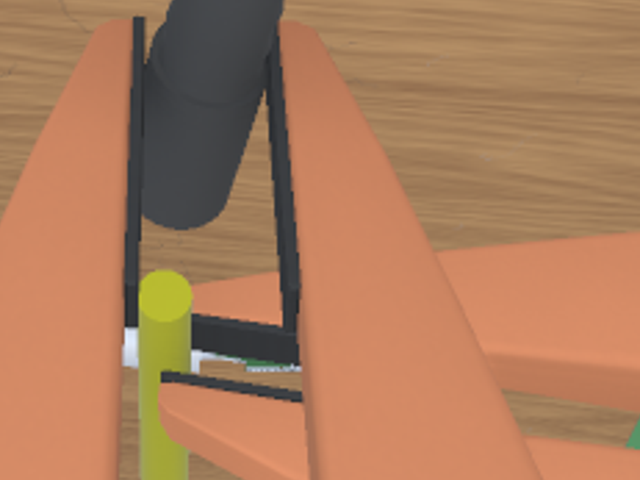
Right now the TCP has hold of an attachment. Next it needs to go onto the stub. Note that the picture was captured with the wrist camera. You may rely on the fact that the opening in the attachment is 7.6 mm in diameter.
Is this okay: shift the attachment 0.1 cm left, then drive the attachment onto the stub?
No. Tilt the attachment's tail end 9.7° left, pivoting on its leading end. Then make that move, and push it straight on.
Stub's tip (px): (164, 295)
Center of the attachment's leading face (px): (174, 180)
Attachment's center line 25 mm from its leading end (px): (216, 38)
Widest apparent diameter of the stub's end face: 56 px
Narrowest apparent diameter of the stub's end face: 52 px
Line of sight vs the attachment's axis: 35.7°
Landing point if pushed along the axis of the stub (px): (173, 294)
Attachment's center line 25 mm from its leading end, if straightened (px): (175, 29)
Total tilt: 9.9°
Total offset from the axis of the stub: 0.1 cm
